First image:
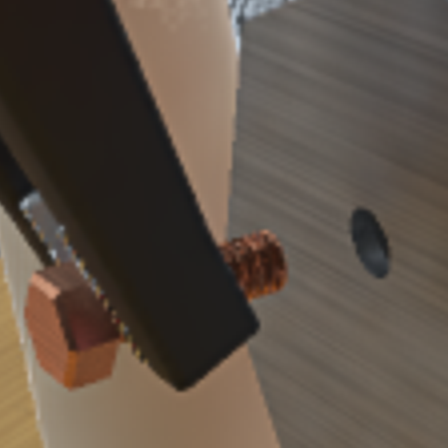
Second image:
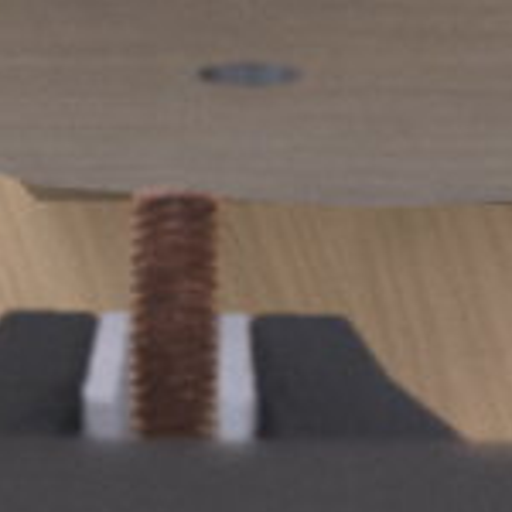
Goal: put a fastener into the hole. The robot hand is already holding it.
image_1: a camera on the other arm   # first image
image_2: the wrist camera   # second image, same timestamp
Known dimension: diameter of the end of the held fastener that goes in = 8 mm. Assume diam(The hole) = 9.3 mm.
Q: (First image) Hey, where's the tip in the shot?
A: (273, 259)
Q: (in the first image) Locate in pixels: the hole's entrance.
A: (370, 243)
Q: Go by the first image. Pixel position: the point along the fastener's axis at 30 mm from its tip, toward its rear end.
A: (49, 332)
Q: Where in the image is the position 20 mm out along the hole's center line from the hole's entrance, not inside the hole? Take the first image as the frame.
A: (230, 297)
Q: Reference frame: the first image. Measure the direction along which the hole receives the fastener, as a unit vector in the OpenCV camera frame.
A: [0.79, -0.25, 0.57]
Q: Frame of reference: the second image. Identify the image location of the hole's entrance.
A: (248, 74)
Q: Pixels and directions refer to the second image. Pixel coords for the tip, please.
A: (176, 196)
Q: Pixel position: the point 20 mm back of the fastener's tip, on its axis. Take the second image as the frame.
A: (172, 432)
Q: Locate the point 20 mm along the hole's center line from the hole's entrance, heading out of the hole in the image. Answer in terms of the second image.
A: (246, 307)
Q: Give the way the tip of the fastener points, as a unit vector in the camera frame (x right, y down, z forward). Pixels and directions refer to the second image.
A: [0.02, -0.98, 0.18]
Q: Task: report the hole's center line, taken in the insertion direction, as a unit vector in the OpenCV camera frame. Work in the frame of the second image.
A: [0.01, -0.99, 0.13]
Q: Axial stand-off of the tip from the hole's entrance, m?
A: 0.011 m
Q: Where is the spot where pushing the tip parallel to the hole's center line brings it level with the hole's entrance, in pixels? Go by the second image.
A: (178, 75)
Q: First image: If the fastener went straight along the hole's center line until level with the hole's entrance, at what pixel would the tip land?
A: (345, 231)
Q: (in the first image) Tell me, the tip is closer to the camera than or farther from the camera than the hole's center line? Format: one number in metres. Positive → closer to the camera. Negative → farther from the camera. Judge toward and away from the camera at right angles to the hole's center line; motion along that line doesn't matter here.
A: -0.006
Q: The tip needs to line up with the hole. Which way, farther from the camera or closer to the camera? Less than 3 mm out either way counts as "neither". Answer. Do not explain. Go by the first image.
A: closer
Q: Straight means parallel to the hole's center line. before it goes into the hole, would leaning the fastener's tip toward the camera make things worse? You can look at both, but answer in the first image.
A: no
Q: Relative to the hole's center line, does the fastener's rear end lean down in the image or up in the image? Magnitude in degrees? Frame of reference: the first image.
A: up, 3°
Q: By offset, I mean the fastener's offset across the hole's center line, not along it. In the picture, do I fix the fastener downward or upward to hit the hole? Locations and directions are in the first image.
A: Fix it downward in the picture.
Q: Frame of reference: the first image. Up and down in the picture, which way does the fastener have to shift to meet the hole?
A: Down
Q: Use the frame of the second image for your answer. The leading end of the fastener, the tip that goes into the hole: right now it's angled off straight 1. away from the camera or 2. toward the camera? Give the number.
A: 1
